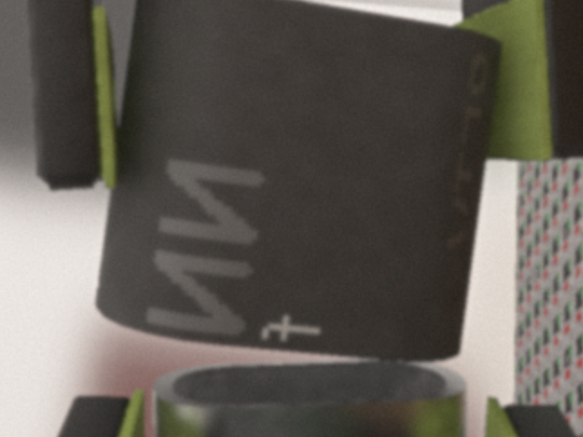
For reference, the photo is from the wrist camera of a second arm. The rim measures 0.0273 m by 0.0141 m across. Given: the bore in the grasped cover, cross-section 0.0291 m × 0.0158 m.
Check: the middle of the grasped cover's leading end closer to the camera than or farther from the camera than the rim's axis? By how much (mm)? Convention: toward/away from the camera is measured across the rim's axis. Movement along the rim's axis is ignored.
3.7 mm farther
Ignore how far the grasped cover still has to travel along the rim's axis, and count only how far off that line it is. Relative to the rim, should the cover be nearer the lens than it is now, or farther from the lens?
Nearer
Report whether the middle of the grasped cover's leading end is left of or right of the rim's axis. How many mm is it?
2.7 mm left
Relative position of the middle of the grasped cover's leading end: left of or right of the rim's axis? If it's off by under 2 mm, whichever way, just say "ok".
Left
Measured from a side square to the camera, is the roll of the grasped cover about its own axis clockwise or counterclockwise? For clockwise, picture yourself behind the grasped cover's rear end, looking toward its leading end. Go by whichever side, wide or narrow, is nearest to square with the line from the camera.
Counterclockwise
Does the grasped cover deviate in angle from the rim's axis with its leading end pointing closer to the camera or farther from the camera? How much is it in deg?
1 degree closer
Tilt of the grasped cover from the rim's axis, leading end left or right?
Left
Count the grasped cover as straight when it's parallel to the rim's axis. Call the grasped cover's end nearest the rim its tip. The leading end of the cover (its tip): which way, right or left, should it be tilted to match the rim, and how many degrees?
Right, 8°
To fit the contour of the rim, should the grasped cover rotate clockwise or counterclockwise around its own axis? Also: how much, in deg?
6 degrees clockwise
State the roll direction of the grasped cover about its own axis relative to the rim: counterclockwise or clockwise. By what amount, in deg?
6 degrees counterclockwise
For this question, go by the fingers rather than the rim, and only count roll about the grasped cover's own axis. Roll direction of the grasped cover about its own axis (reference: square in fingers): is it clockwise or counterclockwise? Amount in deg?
4 degrees counterclockwise
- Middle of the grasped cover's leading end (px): (278, 325)
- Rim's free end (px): (309, 380)
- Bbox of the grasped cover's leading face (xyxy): [94, 293, 460, 364]
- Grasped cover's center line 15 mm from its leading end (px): (300, 164)
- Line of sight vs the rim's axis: 75 degrees
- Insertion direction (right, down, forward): [0.01, 1.00, 0.00]
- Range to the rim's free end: 7.9 cm
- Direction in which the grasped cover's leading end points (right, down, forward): [-0.14, 0.99, 0.00]
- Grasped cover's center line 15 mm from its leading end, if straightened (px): (276, 163)
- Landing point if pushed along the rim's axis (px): (279, 369)
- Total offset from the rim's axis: 4.6 mm
